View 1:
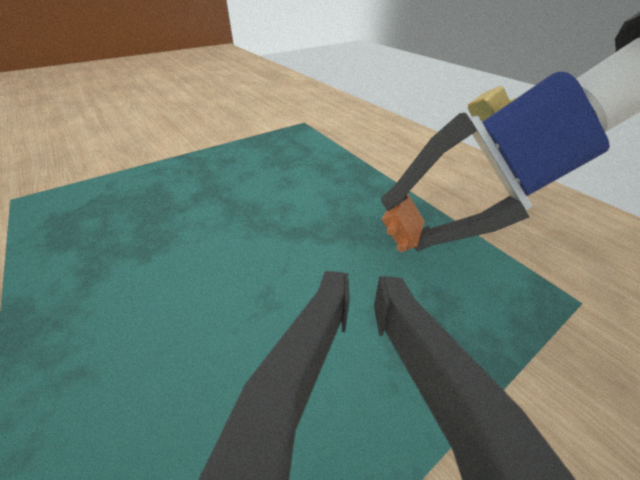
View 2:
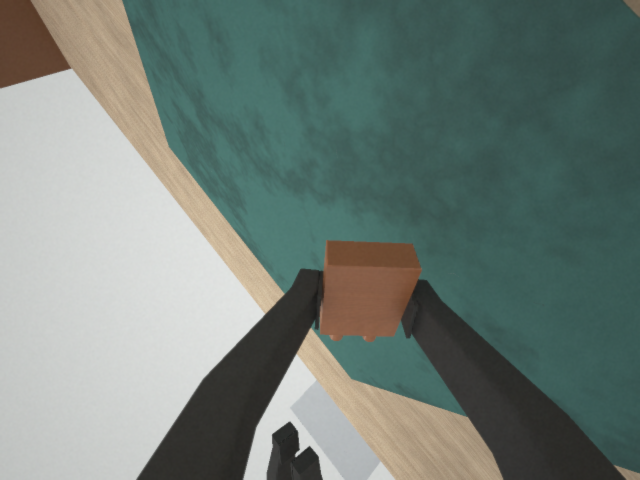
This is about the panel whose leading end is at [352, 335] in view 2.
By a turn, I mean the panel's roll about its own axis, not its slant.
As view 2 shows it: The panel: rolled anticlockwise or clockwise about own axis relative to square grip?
anticlockwise

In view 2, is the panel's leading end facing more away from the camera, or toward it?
away

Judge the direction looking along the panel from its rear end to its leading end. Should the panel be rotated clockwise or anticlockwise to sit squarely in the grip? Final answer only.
clockwise

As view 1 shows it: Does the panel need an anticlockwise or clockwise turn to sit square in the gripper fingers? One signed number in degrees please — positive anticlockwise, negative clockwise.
4
